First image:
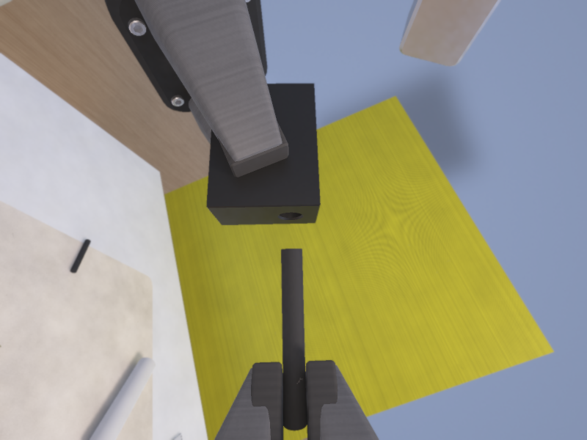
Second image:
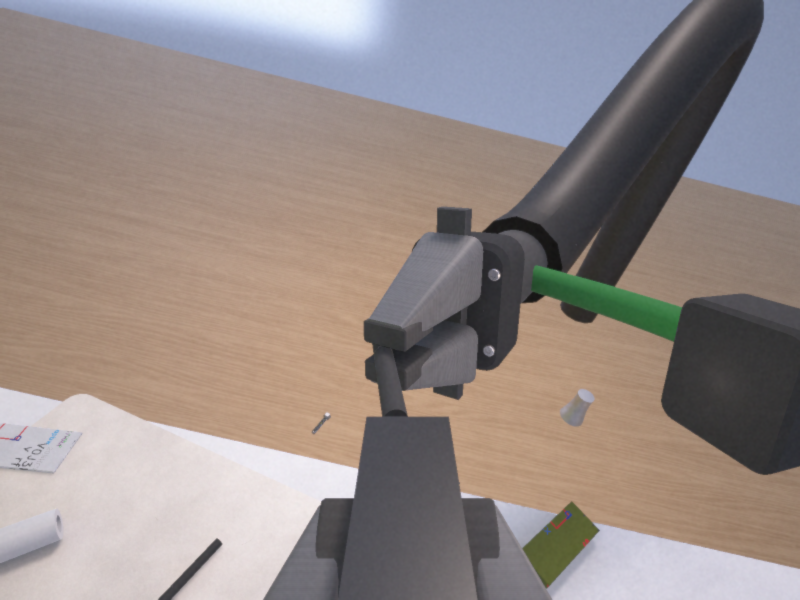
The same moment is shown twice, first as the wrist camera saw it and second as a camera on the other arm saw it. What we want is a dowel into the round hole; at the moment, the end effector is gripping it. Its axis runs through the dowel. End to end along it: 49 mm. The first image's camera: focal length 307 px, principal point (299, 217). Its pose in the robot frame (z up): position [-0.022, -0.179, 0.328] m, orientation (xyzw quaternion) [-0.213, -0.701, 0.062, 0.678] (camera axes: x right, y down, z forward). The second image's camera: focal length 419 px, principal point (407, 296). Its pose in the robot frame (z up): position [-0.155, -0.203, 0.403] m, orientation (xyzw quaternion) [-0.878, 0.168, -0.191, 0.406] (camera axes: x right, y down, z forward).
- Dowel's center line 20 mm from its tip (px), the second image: (388, 380)
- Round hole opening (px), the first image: (290, 216)
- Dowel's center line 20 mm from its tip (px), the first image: (293, 316)
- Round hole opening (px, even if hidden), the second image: (405, 446)
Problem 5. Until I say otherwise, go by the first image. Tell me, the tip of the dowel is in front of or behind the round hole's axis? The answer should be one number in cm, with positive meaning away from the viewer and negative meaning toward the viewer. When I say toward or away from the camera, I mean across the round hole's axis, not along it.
0.25
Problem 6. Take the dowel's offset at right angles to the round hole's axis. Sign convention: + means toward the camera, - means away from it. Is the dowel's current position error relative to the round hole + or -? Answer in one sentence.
The error is -.
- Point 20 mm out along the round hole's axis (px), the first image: (291, 282)
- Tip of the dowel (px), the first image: (291, 249)
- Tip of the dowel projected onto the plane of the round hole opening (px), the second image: (394, 446)
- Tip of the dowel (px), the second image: (395, 420)
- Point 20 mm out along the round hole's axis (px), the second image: (405, 398)
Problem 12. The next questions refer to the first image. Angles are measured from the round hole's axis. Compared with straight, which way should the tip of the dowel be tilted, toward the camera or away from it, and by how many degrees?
Away from the camera, 8°
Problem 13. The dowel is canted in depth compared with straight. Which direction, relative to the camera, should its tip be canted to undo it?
Away from the camera
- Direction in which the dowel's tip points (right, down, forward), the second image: [0.14, 0.32, -0.94]
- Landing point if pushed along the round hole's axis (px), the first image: (291, 218)
